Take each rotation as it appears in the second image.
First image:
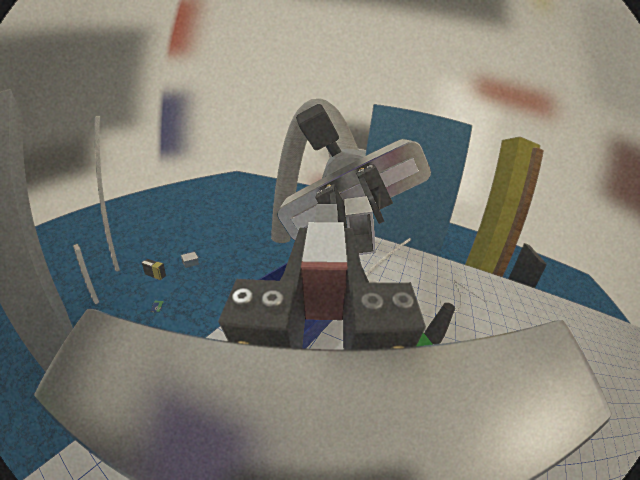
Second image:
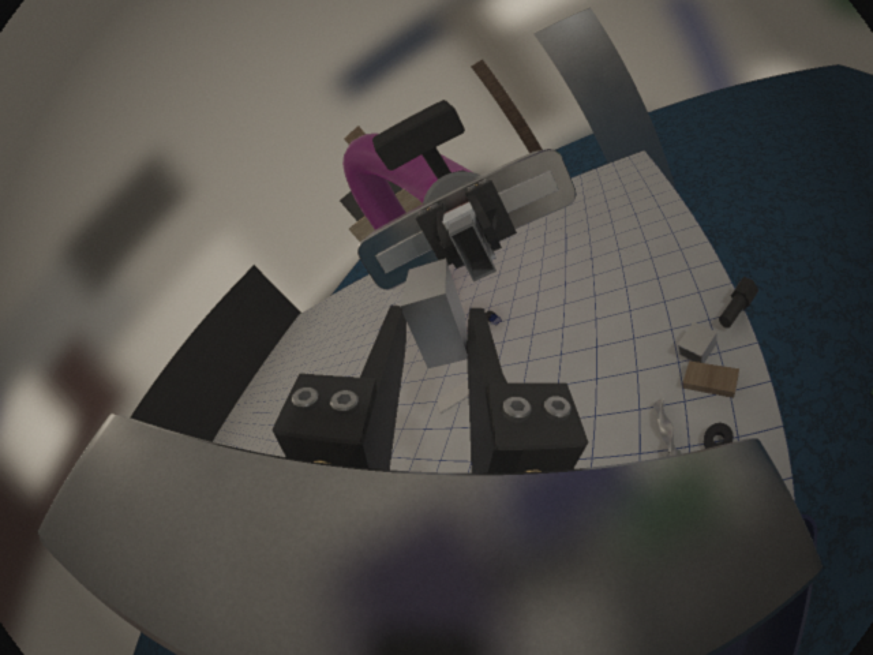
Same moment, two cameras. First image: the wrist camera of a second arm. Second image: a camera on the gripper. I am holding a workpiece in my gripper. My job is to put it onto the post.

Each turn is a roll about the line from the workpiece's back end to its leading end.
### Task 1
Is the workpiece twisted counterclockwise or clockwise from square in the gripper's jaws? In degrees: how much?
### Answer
counterclockwise, 20 degrees
